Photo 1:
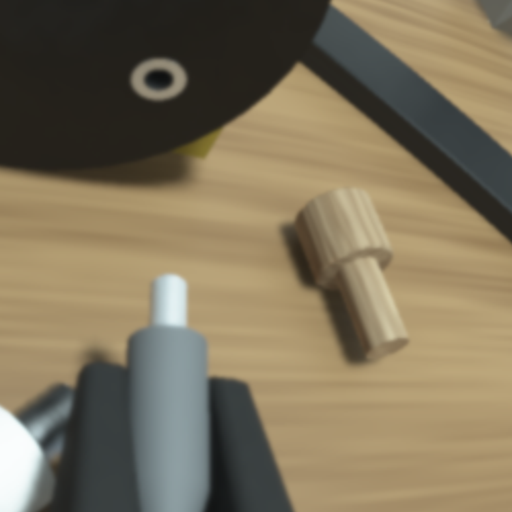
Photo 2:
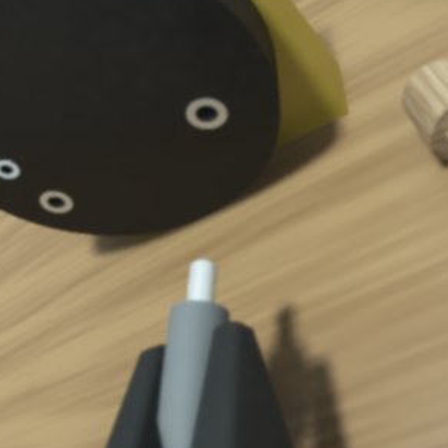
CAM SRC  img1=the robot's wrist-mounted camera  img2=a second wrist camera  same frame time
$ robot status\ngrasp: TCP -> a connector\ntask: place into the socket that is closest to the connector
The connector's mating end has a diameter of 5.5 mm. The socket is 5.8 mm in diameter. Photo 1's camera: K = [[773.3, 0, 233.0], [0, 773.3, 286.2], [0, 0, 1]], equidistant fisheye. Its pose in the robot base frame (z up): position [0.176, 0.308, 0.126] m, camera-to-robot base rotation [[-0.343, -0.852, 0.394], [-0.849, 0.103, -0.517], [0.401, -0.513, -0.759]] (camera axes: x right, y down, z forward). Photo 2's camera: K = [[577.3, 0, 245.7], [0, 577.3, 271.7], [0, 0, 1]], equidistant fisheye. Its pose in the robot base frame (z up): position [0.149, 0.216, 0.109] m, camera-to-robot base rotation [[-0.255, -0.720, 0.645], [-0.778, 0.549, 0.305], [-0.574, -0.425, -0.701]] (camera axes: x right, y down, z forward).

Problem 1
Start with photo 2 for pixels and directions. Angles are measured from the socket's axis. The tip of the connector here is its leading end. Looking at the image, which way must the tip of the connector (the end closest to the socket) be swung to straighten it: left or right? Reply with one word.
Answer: left

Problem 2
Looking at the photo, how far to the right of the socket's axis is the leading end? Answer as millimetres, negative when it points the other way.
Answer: 0.8

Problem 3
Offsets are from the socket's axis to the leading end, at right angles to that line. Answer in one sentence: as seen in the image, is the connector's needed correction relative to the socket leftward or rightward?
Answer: Its needed correction is leftward.

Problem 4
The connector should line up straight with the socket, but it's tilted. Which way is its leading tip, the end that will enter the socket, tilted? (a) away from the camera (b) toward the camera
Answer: b

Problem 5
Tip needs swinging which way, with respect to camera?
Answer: Away from the camera.

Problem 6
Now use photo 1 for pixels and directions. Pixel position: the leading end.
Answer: [168, 281]

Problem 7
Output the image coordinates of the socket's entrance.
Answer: [158, 79]

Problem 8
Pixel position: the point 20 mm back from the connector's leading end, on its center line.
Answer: [165, 402]

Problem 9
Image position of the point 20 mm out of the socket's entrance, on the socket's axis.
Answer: [160, 159]

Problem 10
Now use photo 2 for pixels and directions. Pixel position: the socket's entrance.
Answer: [206, 113]

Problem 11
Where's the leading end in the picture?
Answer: [204, 264]

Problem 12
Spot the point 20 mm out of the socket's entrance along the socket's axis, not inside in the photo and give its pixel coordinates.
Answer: [204, 174]

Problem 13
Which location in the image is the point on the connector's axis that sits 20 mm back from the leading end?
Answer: [196, 357]

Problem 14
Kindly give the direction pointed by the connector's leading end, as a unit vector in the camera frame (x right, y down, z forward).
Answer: [0.04, -0.86, 0.50]

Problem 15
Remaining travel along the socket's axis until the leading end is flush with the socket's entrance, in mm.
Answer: 44.1 mm

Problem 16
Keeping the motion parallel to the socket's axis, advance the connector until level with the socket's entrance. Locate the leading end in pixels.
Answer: [209, 112]

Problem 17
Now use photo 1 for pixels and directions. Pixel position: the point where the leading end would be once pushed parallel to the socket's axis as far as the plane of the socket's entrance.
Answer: [162, 81]

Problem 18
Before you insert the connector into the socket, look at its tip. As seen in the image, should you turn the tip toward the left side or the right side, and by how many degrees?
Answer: The left side, 3 degrees

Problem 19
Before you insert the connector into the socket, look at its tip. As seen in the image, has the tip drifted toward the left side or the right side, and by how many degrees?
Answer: The right side, 3 degrees

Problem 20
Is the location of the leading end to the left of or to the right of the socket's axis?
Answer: Right

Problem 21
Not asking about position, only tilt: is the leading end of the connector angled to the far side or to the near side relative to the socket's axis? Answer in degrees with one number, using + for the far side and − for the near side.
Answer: 2
